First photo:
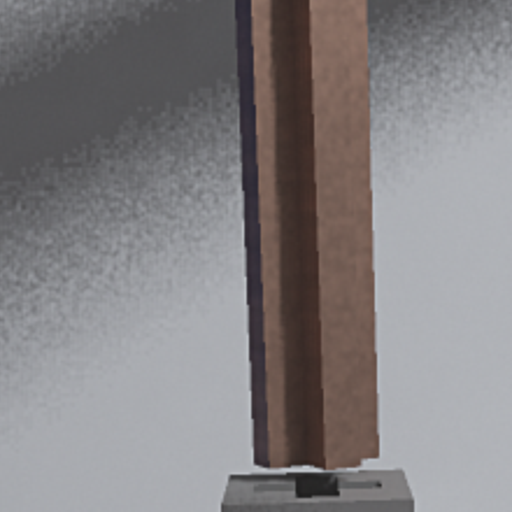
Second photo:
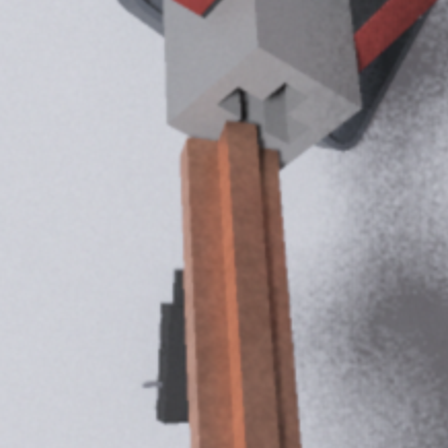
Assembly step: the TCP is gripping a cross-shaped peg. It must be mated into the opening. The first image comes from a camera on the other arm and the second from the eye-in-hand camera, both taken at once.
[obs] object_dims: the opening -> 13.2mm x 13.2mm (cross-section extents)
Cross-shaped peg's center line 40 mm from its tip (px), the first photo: [303, 76]
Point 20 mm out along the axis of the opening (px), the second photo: [272, 234]
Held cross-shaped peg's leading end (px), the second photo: [228, 153]
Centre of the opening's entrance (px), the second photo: [264, 116]
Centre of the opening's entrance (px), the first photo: [316, 486]

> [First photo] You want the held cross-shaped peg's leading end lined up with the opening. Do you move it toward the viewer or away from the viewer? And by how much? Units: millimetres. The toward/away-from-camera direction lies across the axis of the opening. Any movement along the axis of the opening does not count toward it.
Toward, 7.4 mm

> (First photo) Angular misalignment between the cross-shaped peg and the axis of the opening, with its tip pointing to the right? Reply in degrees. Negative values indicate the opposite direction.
0
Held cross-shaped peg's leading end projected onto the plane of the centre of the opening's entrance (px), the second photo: [228, 144]
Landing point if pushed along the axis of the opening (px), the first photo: [317, 474]
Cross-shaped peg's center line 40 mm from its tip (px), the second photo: [243, 403]
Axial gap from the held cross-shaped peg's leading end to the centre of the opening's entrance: 1.5 mm

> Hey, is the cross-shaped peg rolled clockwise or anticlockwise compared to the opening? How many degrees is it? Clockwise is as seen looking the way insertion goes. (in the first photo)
Anticlockwise, 25°
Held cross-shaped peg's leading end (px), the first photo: [316, 461]

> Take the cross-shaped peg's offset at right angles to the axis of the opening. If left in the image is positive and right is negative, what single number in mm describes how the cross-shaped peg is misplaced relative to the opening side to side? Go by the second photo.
+5.2 mm

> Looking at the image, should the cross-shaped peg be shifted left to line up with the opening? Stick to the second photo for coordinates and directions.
No
